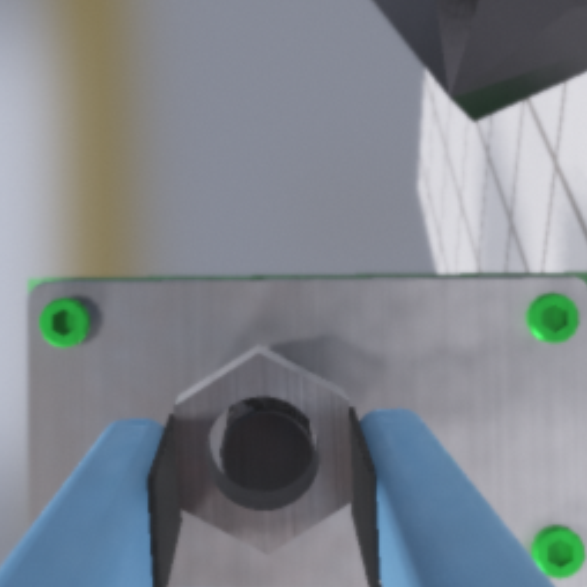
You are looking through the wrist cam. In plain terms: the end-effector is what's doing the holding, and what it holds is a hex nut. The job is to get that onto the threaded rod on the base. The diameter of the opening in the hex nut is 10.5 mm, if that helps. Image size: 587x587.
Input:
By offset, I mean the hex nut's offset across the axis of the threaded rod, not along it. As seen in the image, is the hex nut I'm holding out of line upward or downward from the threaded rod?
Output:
upward

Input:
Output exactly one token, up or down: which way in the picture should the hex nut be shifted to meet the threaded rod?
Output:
down

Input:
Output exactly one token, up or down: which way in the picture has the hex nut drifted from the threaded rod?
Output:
up
